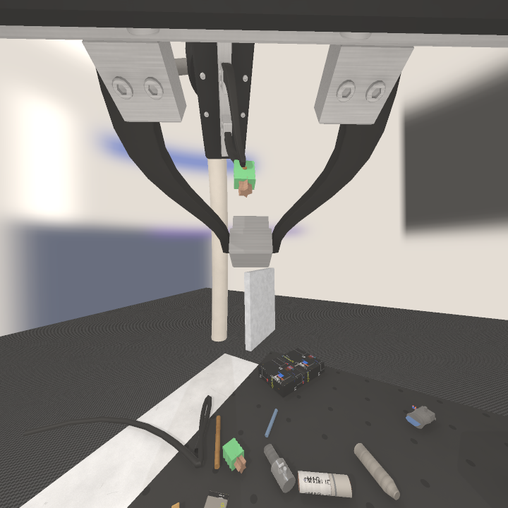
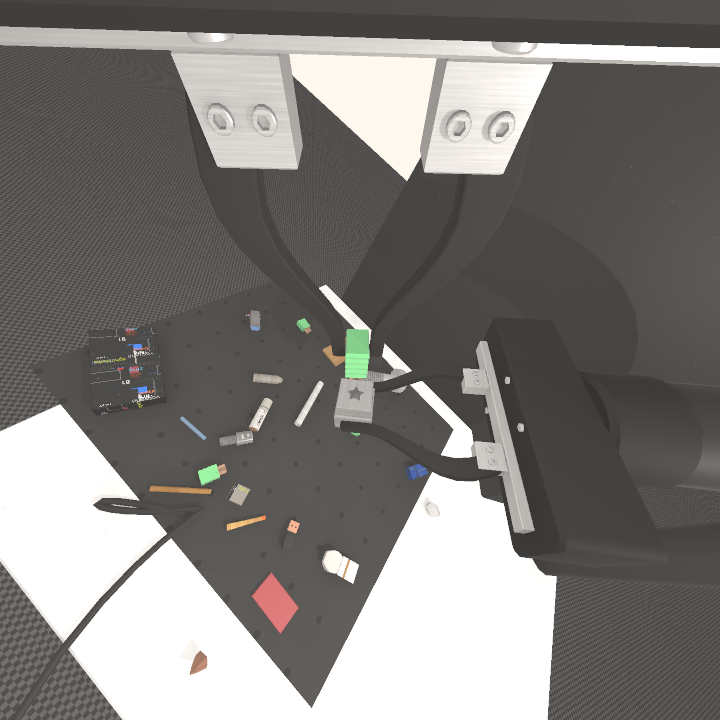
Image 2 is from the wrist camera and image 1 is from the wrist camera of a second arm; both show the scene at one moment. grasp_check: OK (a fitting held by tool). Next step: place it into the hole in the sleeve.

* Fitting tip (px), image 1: x=245, y=193
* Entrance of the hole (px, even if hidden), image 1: x=250, y=225
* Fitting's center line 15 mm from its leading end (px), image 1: x=244, y=178
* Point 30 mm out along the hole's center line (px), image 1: x=250, y=193
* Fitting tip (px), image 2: x=355, y=373
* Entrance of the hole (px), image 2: x=355, y=393
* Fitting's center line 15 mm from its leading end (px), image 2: x=356, y=358
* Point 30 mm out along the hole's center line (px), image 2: x=356, y=367
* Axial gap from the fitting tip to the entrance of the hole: 30.0 mm
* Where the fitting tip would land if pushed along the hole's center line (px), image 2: x=355, y=399
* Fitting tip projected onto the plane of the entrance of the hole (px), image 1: x=244, y=224
